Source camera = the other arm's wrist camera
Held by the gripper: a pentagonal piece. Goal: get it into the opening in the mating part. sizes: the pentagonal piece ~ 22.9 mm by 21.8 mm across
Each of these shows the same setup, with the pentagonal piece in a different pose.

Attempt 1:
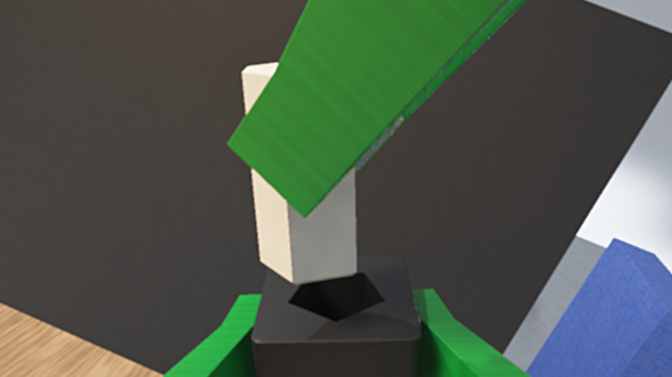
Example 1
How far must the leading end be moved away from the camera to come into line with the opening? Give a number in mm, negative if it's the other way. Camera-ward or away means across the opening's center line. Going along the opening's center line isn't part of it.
6

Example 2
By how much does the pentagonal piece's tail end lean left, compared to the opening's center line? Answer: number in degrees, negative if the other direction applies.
0

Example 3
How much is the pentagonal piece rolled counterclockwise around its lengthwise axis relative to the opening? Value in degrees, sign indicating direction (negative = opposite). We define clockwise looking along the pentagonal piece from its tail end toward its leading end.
-18
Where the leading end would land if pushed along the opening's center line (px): [316, 307]
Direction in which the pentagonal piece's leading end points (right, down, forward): [0.04, 0.91, 0.41]
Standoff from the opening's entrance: 12 mm

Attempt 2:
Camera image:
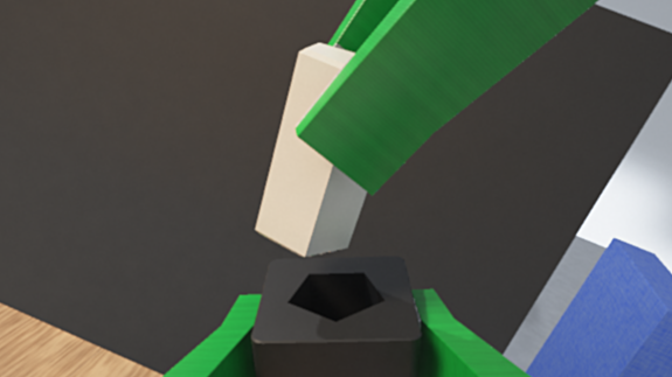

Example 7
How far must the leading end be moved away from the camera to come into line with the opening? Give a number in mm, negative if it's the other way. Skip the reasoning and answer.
-6

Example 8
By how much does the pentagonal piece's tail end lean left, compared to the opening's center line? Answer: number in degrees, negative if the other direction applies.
-18

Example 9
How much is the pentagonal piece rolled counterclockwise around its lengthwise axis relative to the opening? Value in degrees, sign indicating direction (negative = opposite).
8
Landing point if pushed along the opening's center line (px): [303, 282]
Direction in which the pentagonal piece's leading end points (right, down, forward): [-0.28, 0.84, 0.47]
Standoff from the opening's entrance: 14 mm

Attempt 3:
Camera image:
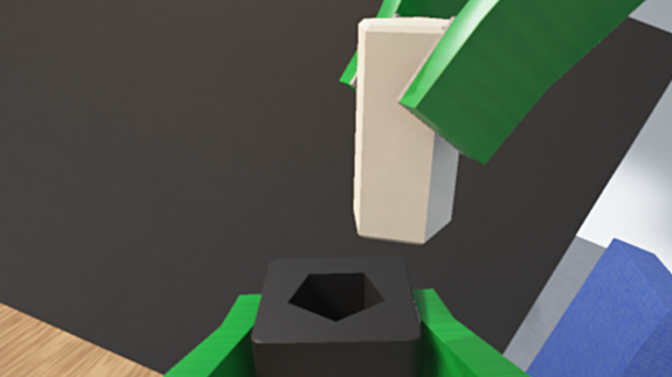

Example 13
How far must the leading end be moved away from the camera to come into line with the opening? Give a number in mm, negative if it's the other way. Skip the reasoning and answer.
0

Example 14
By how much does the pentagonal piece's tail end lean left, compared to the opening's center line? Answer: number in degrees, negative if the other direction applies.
-2

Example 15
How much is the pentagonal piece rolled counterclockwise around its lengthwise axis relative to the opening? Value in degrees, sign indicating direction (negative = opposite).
21
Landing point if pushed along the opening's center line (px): [396, 293]
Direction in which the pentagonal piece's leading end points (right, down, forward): [0.00, 0.88, 0.47]
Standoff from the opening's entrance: 19 mm

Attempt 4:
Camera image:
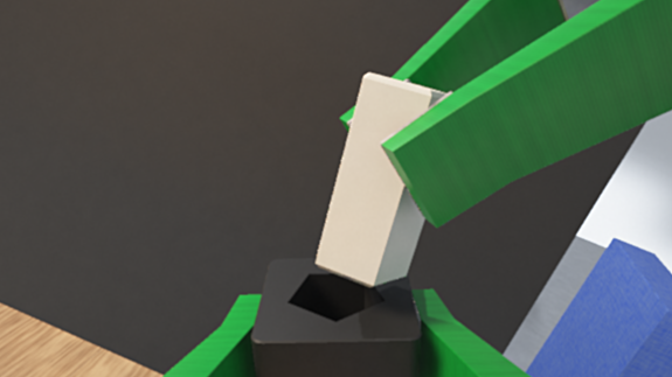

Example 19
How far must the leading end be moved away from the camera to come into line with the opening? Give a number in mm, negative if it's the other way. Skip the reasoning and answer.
2

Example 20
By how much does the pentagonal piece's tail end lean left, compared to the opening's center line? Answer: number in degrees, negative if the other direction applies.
-16

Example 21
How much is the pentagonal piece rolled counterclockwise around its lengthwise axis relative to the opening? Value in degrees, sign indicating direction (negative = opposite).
15
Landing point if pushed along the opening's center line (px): [356, 296]
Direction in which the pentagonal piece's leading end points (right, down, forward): [-0.24, 0.91, 0.34]
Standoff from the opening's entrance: 8 mm

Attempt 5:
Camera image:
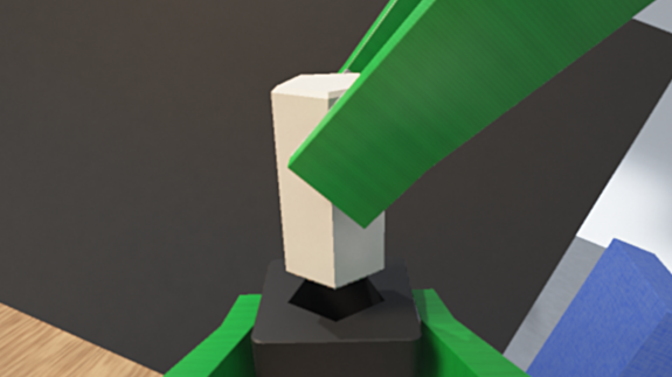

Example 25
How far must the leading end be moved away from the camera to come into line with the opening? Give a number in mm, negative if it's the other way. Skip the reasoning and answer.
0

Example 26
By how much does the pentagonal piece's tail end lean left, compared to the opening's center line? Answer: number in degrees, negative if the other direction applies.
0

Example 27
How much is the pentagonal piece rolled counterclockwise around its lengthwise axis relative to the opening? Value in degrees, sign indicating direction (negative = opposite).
0
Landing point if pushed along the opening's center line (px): [336, 293]
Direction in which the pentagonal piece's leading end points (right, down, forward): [0.04, 0.88, 0.47]
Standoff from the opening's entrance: 8 mm
